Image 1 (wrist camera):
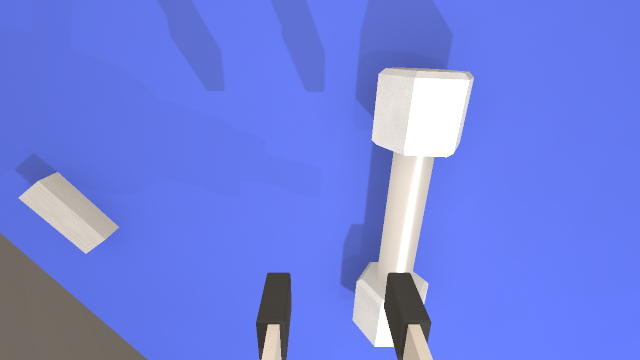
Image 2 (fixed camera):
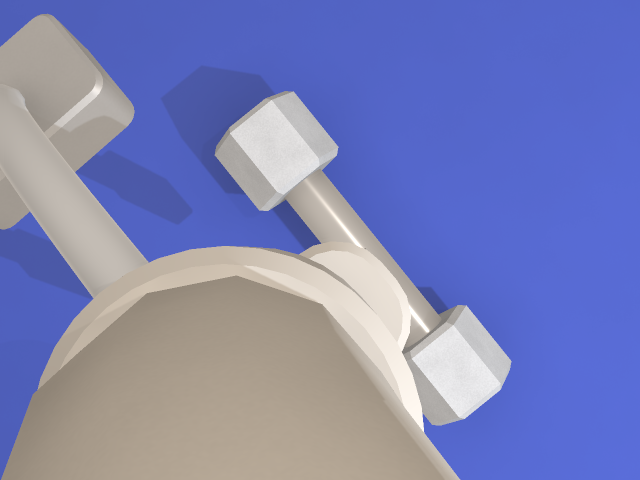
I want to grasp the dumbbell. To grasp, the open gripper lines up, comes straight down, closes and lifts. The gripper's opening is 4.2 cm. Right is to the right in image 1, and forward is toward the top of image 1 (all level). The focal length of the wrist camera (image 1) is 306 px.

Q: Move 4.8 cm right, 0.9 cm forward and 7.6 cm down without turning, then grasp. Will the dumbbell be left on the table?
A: No

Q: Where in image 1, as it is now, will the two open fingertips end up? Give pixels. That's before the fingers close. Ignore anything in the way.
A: (371, 197) and (434, 197)

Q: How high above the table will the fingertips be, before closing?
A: 1.6 cm
